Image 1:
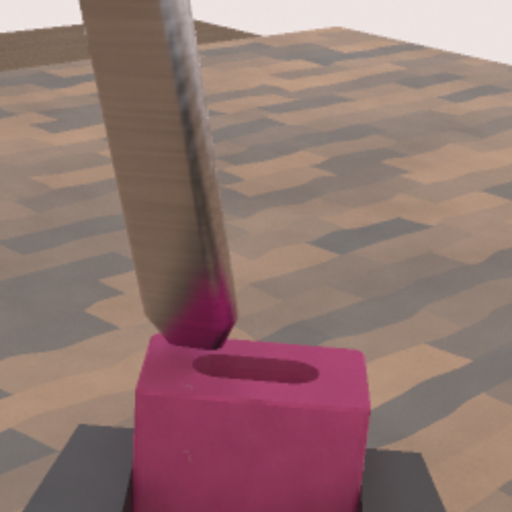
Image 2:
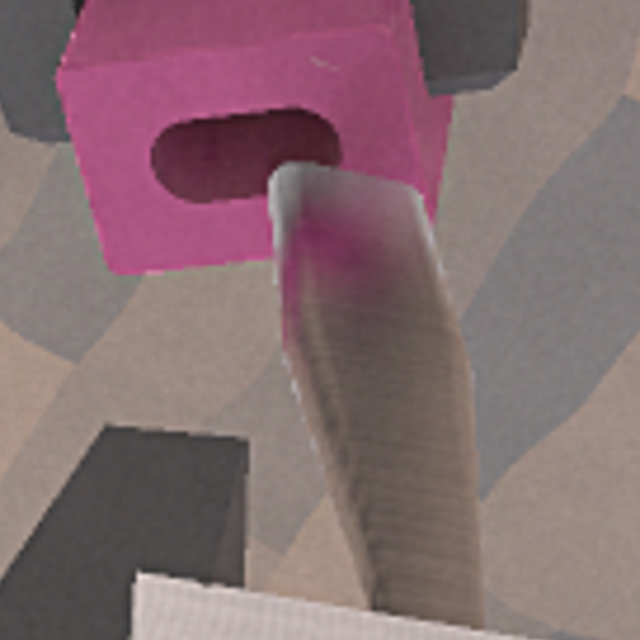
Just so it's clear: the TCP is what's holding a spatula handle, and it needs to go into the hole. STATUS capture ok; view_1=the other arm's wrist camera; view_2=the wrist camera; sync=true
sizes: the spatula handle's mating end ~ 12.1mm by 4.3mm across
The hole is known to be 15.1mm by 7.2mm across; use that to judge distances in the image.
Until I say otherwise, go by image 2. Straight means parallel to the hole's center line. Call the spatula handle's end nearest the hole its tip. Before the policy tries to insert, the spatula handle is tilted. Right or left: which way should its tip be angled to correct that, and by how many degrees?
Right, 5.5 degrees
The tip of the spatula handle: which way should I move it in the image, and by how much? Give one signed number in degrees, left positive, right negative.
-5.5°
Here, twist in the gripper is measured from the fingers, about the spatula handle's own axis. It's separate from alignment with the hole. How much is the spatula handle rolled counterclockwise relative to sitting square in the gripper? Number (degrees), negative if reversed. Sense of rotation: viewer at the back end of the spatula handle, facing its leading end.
-7.9
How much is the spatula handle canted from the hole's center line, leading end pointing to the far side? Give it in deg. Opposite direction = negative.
15.3
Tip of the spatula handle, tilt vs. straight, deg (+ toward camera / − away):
-15.3°
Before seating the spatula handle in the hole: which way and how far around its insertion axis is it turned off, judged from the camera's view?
clockwise 22.8°
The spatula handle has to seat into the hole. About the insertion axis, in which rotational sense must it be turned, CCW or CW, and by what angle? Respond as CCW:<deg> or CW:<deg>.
CCW:22.8
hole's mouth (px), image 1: (255, 368)
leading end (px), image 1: (196, 342)
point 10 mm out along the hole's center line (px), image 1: (262, 287)
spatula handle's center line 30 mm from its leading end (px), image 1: (151, 99)
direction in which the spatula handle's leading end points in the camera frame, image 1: [0.14, 0.77, 0.62]
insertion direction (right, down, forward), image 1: [-0.07, 0.88, 0.46]
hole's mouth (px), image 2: (246, 155)
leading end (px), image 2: (343, 186)
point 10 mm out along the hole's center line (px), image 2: (228, 219)
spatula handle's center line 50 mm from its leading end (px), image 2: (385, 401)
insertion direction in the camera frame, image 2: [0.05, -0.56, 0.83]
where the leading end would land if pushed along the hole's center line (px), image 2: (345, 176)
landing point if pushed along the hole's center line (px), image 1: (195, 354)
